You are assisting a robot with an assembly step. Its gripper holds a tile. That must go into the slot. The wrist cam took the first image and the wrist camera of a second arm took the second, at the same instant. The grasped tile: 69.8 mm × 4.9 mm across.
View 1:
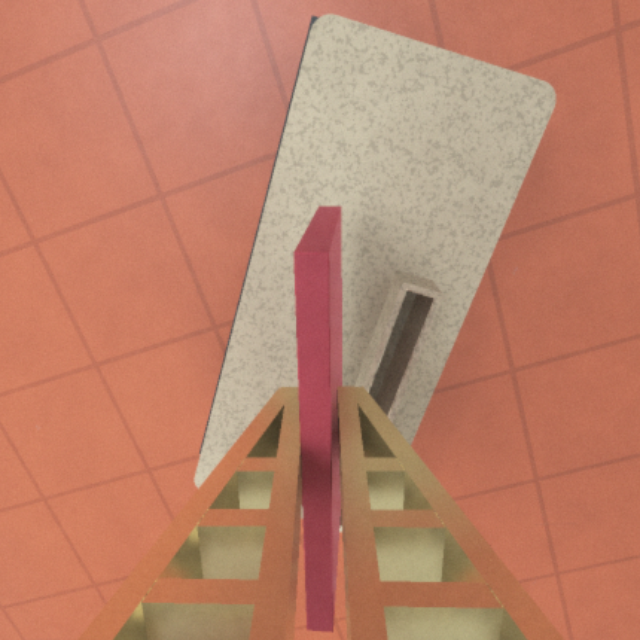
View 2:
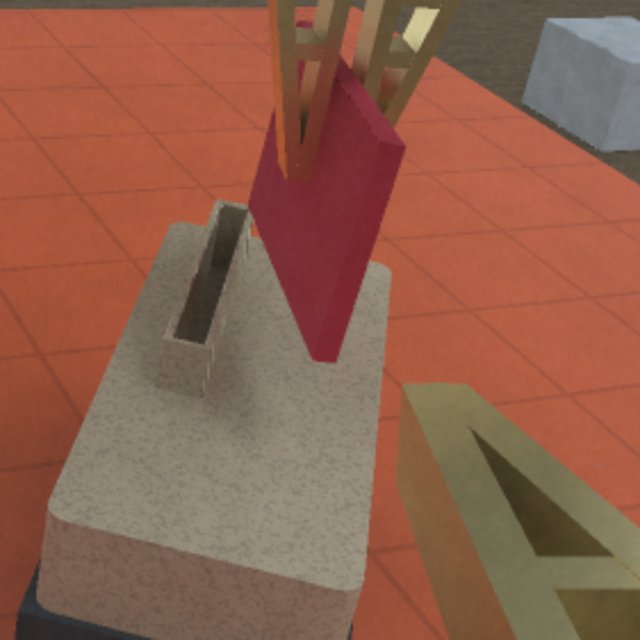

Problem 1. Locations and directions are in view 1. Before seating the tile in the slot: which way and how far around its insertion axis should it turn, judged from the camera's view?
clockwise 17.9°

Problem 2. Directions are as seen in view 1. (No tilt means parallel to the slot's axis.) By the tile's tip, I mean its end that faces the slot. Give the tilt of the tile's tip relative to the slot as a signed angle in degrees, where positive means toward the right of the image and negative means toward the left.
+3.8°

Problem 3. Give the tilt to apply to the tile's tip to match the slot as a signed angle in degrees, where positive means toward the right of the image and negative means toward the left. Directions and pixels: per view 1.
-3.8°

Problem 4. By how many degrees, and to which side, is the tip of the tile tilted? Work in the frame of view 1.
3.8° to the right

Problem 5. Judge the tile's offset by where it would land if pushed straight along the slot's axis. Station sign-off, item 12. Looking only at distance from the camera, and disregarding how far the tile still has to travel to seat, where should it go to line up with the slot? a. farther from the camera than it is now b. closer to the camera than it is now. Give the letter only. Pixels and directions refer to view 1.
a

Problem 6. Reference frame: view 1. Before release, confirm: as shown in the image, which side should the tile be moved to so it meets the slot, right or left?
Right
